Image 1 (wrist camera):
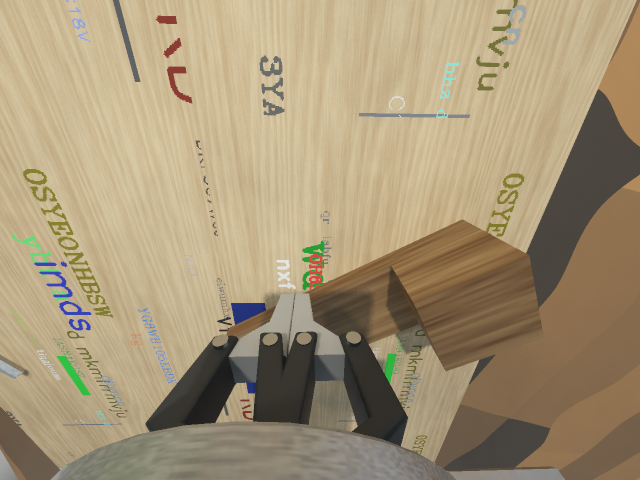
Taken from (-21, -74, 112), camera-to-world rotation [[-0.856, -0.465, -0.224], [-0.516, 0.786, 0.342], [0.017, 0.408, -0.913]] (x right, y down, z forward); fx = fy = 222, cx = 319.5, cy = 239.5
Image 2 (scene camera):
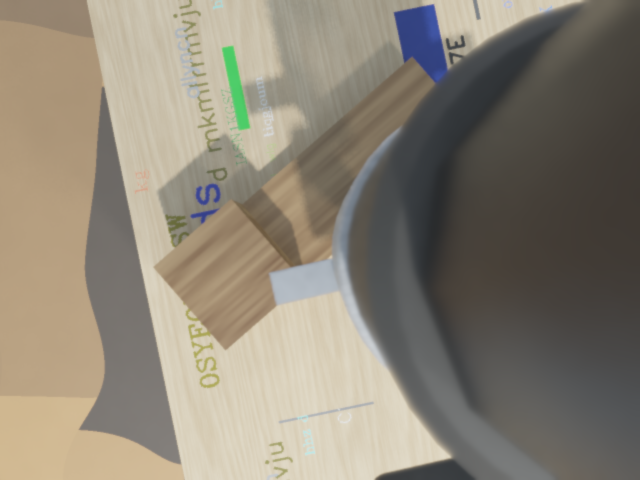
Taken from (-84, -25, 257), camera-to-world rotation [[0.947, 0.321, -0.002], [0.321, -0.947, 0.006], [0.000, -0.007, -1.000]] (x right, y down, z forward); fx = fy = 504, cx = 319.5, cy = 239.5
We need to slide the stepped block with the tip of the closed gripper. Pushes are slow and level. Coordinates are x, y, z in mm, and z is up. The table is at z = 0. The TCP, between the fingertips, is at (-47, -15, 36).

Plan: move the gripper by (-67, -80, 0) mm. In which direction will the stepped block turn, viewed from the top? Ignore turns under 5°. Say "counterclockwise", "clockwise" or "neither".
neither
